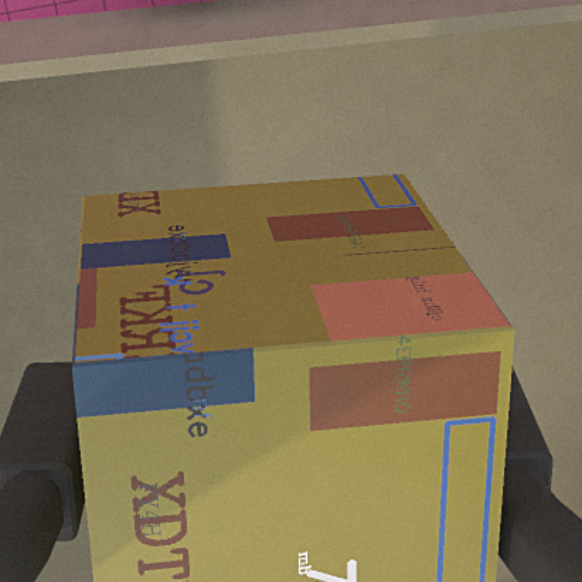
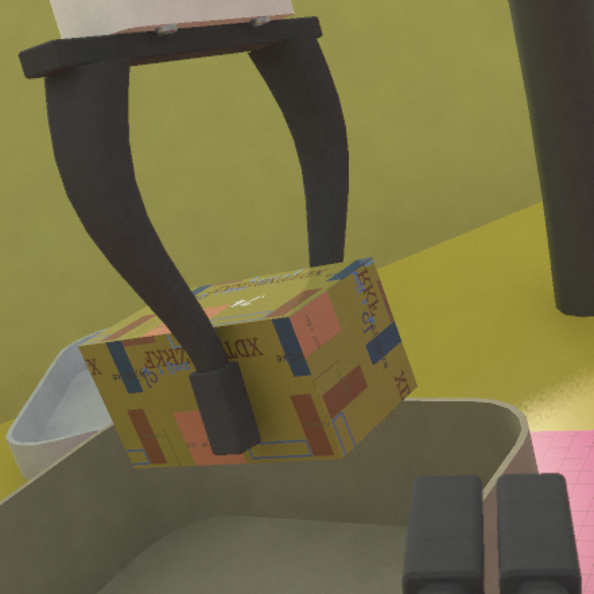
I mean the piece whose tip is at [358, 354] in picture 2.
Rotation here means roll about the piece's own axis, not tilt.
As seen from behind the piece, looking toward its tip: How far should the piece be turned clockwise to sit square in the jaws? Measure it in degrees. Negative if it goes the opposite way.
-6.9
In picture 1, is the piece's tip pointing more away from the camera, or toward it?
toward
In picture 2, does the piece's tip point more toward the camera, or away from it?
toward
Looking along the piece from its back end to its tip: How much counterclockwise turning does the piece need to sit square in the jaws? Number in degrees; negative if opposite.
+6.9
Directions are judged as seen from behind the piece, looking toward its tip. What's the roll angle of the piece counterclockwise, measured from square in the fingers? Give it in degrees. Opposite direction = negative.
-6.9
